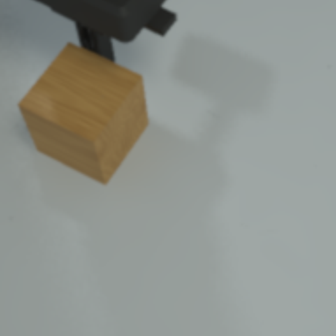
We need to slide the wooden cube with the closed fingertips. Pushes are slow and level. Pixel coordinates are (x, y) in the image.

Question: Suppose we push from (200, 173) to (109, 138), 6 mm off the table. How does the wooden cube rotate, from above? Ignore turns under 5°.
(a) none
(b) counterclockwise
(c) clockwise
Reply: a
